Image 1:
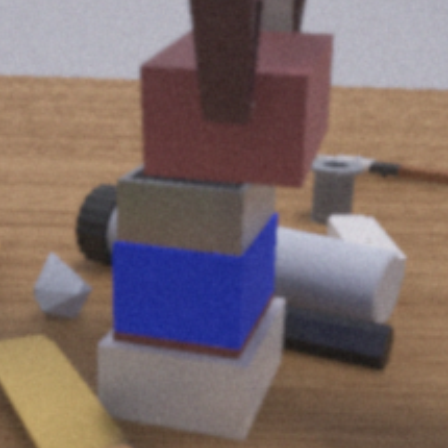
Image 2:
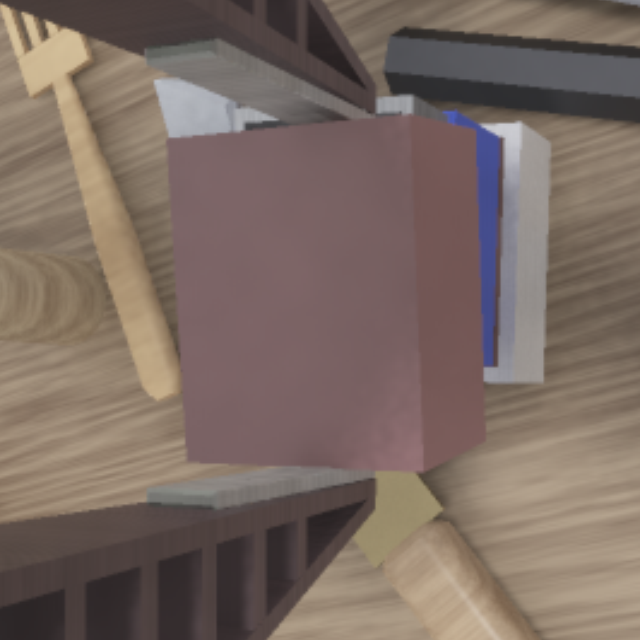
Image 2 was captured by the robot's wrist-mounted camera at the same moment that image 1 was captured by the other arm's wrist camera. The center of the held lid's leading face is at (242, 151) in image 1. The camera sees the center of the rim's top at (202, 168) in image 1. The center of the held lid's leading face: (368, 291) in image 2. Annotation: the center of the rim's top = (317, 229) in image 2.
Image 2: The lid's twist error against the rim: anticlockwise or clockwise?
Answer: The twist error is anticlockwise.

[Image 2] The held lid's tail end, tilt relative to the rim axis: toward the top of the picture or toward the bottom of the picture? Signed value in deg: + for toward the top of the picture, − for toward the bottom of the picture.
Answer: -6

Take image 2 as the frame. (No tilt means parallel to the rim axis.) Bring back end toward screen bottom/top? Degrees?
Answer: Toward screen top, 6°

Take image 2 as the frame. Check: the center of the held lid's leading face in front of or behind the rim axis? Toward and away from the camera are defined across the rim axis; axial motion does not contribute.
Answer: in front

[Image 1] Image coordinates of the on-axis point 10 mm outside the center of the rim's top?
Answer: (204, 127)

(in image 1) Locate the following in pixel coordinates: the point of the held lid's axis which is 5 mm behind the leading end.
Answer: (243, 130)

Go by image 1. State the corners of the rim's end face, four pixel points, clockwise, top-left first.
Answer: (116, 179), (169, 147), (278, 157), (244, 192)

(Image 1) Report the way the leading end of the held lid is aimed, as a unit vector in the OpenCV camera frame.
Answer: [0.00, 0.89, 0.46]

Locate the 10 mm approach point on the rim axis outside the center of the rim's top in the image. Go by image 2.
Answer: (286, 221)

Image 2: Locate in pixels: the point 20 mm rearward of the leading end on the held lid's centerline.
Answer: (303, 298)

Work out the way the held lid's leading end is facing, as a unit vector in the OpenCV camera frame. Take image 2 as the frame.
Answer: [0.42, -0.13, 0.90]

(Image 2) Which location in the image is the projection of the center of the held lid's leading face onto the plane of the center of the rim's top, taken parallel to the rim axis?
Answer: (388, 294)

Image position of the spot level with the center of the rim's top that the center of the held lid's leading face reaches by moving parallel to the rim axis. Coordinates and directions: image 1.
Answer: (241, 181)

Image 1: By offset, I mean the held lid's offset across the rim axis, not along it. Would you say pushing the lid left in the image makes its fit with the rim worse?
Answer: No

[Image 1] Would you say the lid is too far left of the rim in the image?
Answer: No
